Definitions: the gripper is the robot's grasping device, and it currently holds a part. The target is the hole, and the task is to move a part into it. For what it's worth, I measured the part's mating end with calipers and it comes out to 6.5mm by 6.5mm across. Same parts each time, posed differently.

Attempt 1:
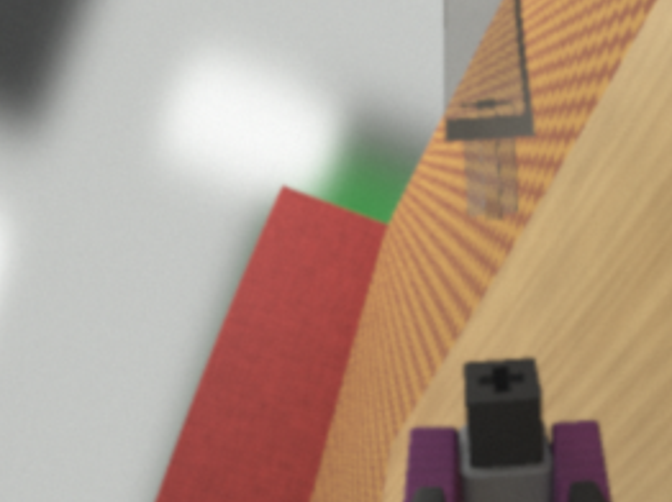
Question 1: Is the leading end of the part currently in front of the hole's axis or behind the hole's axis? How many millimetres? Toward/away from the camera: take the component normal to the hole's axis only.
0.0 mm
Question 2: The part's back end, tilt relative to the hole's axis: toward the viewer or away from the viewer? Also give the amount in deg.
0°
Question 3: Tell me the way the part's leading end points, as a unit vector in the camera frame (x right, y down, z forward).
[0.06, 0.95, 0.30]

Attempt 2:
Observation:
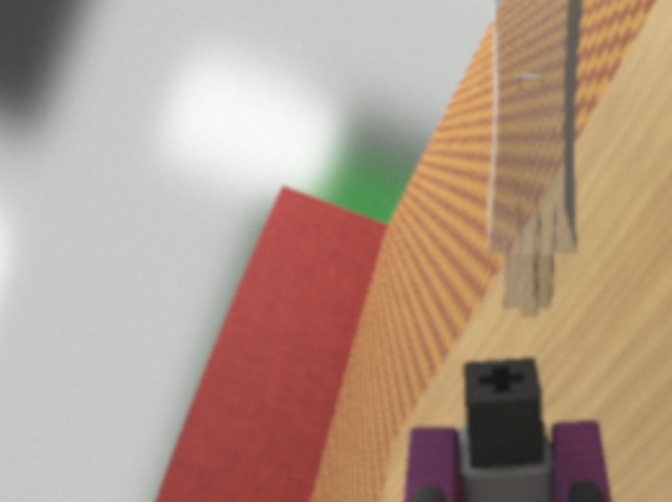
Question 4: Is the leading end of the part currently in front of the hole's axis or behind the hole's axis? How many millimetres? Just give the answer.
in front, 1.3 mm
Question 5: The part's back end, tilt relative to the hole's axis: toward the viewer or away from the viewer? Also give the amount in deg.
toward, 5°
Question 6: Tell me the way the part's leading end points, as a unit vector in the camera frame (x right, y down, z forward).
[0.01, 0.92, 0.39]

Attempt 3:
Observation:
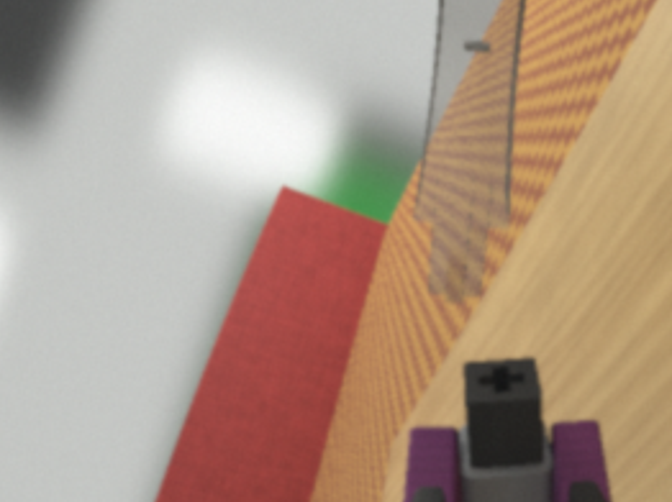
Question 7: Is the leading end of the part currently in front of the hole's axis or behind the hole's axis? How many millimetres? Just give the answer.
in front, 7.7 mm
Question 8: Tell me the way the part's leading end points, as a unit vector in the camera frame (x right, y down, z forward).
[-0.09, 0.95, 0.30]

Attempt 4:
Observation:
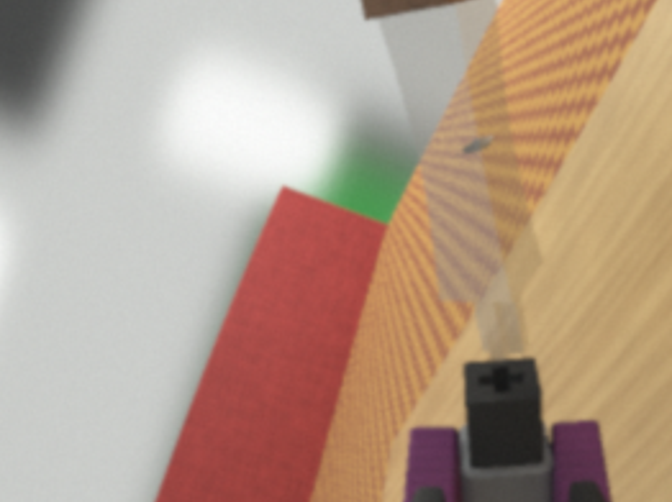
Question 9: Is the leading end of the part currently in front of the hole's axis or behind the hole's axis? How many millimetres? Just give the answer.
behind, 2.3 mm
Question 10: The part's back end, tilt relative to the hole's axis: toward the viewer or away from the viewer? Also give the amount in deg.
0°
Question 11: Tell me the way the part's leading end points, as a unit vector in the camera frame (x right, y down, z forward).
[0.18, 0.94, 0.29]

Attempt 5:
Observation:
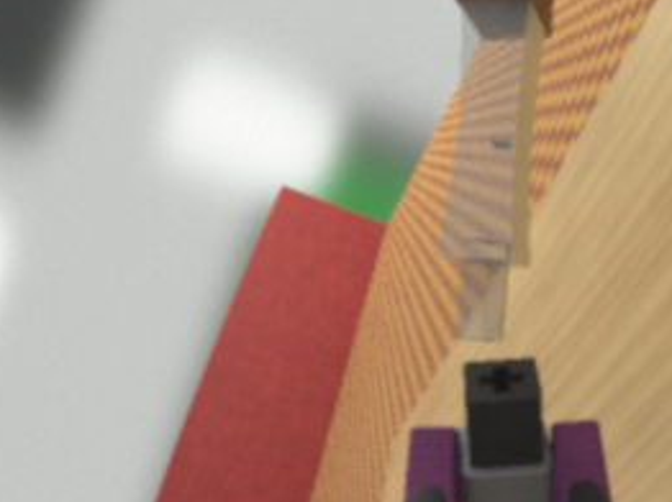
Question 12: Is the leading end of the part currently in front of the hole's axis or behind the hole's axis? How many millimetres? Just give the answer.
behind, 1.3 mm
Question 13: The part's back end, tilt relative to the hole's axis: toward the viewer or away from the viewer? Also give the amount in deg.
away, 29°
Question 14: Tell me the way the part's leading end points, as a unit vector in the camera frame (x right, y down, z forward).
[-0.08, 0.98, -0.19]

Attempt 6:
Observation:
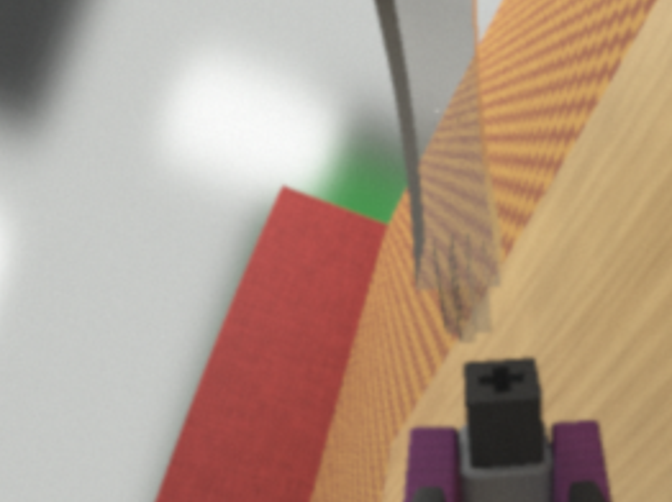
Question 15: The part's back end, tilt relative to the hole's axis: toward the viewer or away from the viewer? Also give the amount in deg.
toward, 8°
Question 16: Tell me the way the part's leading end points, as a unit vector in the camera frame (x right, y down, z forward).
[0.09, 0.89, 0.44]

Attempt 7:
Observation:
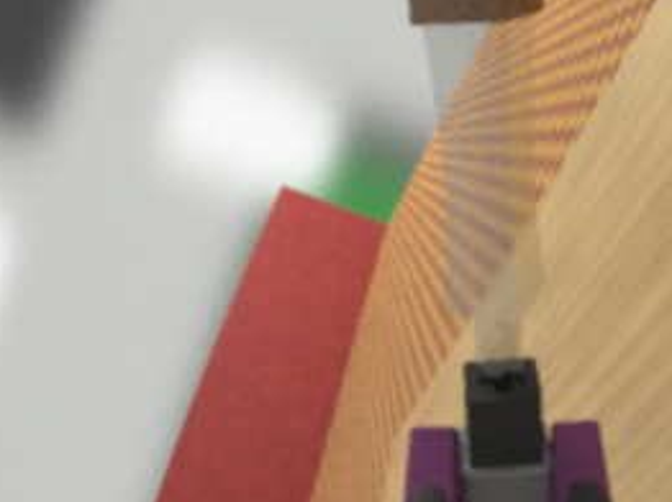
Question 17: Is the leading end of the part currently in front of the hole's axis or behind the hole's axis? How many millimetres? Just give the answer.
behind, 1.3 mm
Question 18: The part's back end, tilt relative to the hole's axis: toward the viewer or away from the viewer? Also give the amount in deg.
0°
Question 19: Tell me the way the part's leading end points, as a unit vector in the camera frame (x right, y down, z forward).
[0.06, 0.95, 0.30]
